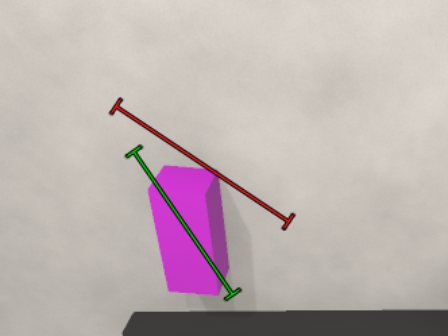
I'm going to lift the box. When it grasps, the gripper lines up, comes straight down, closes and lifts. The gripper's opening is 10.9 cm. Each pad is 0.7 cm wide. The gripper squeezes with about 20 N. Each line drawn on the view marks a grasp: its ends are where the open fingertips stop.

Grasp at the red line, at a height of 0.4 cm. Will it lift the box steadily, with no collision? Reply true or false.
false
